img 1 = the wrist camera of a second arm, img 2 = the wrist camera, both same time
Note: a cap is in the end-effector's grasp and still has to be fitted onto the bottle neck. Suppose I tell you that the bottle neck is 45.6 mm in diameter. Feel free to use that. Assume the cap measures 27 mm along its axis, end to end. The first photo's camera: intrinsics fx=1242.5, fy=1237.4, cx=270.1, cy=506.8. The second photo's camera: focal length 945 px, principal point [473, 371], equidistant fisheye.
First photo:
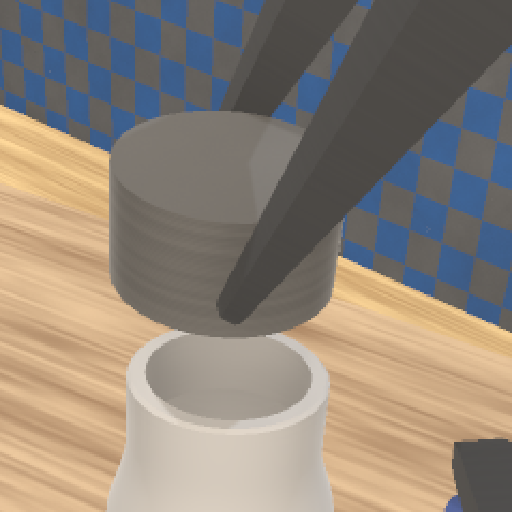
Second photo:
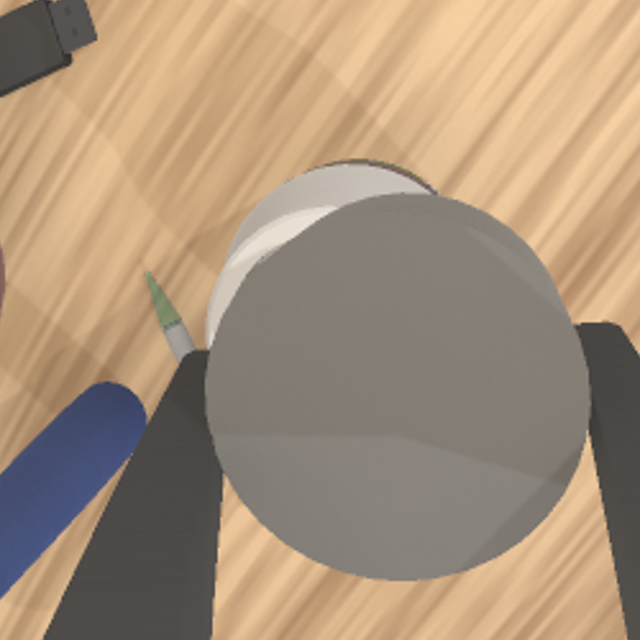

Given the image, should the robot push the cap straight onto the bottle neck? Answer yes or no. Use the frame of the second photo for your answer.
No. Tilt the cap's rear end 4° to the right, pivoting on its leading end. Shift the cap 13.3 mm to the left and 1.2 mm toward the bottom of the picture. Then push it straight on.
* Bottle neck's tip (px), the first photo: [228, 372]
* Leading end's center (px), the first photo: [222, 274]
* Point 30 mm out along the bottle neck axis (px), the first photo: [235, 251]
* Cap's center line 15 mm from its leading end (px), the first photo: [226, 214]
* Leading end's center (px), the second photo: [408, 353]
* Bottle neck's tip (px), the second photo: [332, 338]
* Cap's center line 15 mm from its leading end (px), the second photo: [401, 381]
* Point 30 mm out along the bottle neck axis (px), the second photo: [315, 384]
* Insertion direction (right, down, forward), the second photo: [-0.06, -0.26, 0.96]
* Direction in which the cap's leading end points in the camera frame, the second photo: [0.00, -0.27, 0.96]
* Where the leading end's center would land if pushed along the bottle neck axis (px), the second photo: [409, 329]
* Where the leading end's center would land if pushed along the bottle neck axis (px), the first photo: [219, 341]

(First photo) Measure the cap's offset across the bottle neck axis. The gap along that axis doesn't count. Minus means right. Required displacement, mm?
-2.5 mm
